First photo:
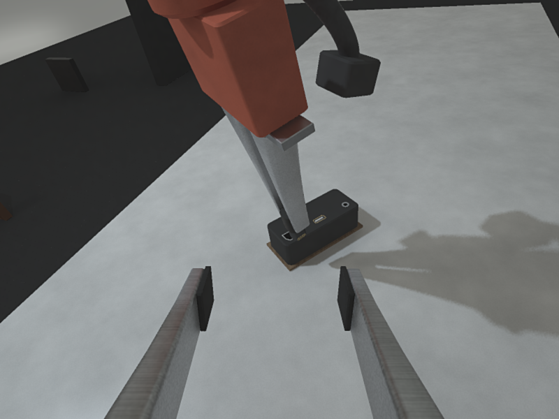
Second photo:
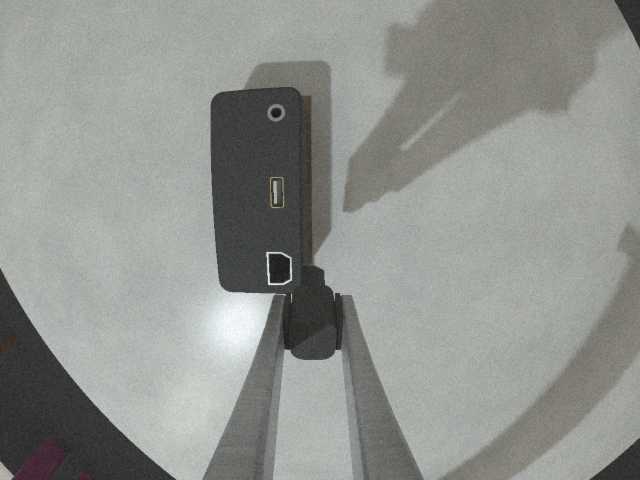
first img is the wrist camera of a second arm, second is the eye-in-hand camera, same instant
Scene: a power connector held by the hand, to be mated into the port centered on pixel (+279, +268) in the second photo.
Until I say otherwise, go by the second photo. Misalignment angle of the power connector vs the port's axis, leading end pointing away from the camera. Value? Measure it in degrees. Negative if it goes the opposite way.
-9
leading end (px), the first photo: (299, 235)
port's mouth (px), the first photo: (291, 234)
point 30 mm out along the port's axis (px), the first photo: (288, 212)
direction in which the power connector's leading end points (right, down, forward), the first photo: [0.25, 0.62, 0.74]
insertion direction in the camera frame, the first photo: [0.12, 0.74, 0.66]
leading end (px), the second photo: (312, 279)
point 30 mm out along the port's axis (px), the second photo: (266, 295)
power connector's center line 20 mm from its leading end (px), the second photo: (312, 309)
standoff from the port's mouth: 12.2 mm
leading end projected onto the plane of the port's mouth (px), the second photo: (314, 270)
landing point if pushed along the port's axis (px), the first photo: (300, 244)
